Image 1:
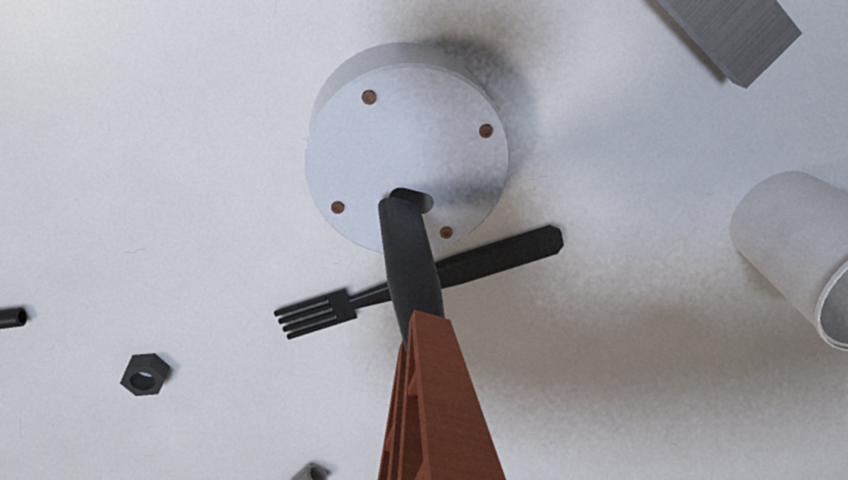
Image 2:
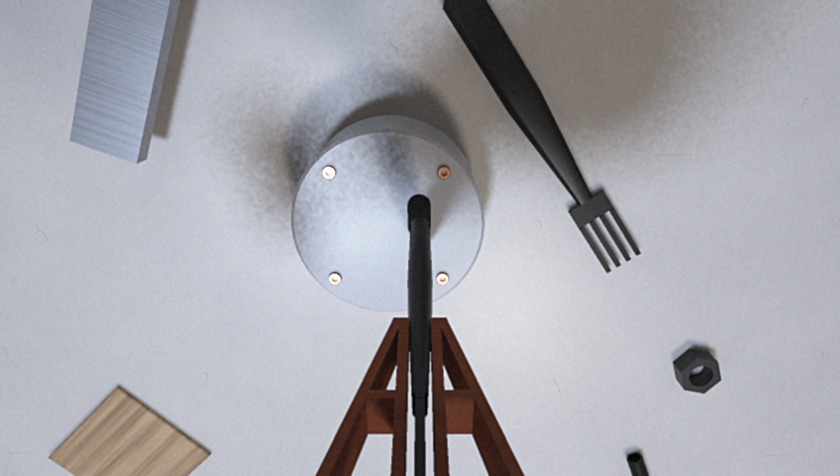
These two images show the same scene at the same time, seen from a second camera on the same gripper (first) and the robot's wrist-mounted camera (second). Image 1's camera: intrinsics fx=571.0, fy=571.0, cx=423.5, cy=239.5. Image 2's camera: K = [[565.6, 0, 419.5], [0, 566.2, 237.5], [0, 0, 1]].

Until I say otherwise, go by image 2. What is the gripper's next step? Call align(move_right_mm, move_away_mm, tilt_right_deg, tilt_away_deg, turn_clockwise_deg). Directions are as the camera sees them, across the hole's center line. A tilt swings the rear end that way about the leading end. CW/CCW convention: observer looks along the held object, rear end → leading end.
align(-0.4, -5.8, 0, 0, 0)
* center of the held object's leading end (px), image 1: (398, 204)
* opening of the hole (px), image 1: (411, 200)
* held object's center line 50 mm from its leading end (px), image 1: (412, 276)
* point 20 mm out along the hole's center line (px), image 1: (417, 224)
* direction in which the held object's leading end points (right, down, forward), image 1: [-0.13, -0.50, 0.86]
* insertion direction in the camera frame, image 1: [-0.13, -0.50, 0.86]
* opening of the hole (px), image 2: (419, 216)
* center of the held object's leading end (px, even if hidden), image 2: (419, 234)
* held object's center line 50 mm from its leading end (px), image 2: (419, 286)
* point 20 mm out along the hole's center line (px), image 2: (419, 232)
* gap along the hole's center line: 5.5 mm
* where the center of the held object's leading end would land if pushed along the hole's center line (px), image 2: (419, 229)
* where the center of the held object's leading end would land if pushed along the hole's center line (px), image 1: (397, 198)
